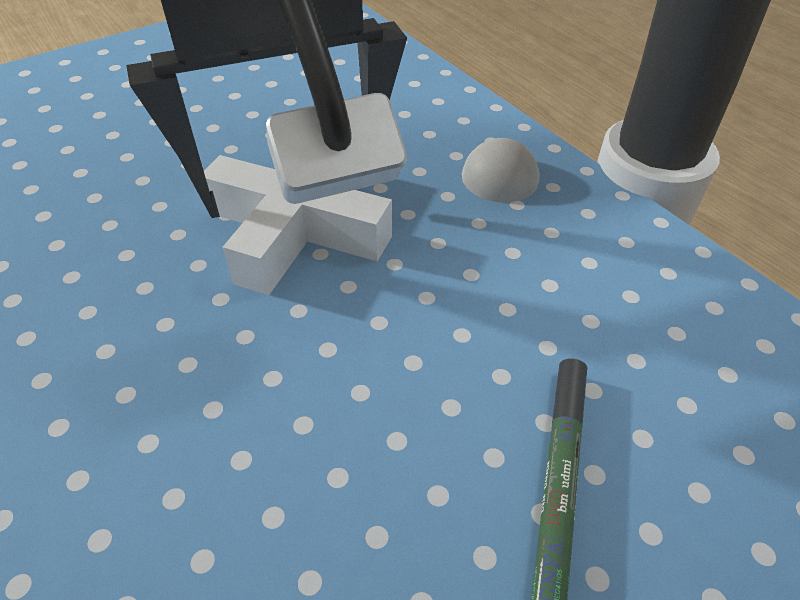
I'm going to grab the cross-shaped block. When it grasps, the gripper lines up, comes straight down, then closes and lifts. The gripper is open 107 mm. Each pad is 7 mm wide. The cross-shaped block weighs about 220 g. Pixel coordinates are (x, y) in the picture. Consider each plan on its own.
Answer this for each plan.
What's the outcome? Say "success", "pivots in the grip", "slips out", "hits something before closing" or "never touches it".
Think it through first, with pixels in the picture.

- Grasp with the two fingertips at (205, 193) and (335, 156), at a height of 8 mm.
Way in: clear.
The fingers overlap it by 27 mm from their tips.
They meet a corner or a slope.
That's too steep for friction to hold.
Answer: slips out

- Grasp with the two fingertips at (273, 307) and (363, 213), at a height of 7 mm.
Way in: clear.
The fingers overlap it by 28 mm from their tips.
Width at the pads: 28 mm
Once gripped, the pads press on it about 10° from head-on.
Weight: about 220 g
Center of mass: (296, 206), 39 mm horizontally from the middle of where it's gripped
The pads can hold that.
Answer: success
